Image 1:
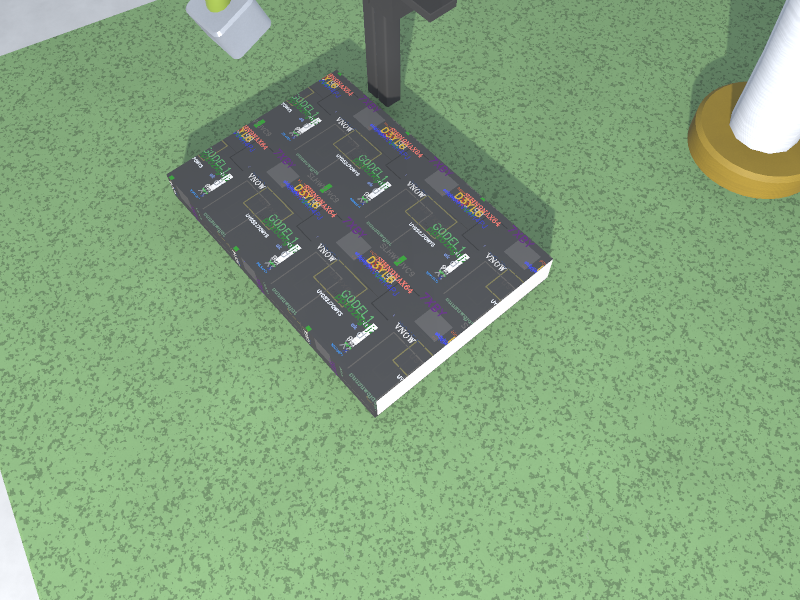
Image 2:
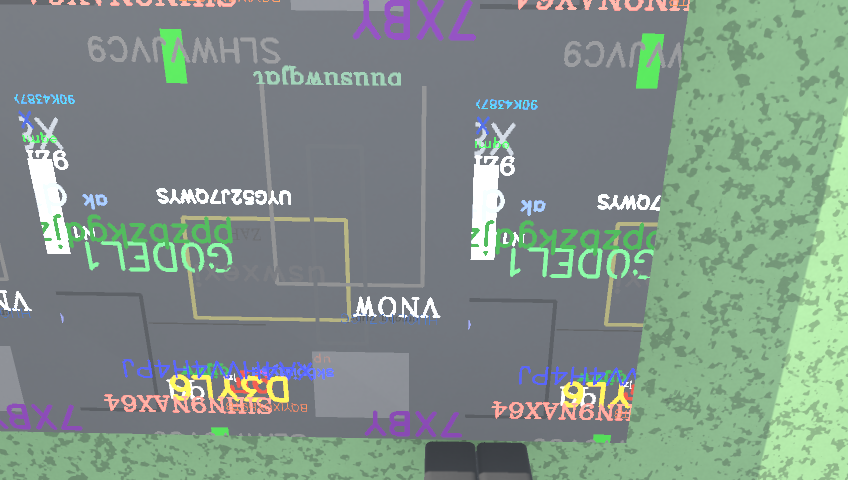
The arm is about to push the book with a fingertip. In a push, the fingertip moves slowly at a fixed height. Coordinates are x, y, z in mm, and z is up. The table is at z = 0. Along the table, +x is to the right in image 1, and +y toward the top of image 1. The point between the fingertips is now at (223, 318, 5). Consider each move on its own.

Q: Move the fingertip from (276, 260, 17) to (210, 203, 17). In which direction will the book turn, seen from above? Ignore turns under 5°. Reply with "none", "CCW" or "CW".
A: none

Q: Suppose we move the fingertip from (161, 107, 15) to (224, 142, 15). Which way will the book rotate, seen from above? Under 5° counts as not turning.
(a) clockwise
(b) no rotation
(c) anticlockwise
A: c

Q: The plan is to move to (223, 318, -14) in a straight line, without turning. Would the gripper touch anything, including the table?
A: Yes.

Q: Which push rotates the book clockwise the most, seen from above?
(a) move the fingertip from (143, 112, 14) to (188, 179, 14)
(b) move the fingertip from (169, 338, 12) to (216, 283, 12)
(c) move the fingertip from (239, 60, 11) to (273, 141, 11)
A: (b)

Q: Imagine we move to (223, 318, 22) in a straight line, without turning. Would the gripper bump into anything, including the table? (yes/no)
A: no

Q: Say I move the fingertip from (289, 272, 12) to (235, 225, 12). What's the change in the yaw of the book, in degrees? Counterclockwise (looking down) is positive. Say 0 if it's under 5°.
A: 0

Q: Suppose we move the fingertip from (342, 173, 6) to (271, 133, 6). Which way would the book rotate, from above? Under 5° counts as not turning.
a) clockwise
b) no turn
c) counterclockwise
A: a

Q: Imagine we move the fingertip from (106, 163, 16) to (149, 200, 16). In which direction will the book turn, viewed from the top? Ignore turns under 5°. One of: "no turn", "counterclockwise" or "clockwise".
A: clockwise

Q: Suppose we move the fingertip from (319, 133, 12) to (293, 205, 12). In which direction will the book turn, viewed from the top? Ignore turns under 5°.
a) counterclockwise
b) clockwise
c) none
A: a

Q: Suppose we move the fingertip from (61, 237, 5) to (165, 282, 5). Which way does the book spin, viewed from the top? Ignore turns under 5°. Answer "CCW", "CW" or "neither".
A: CW

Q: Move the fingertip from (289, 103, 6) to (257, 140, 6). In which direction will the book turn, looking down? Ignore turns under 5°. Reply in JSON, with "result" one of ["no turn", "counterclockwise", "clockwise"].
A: {"result": "no turn"}

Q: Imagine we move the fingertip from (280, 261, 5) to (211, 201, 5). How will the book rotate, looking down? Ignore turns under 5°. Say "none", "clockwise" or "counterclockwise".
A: none
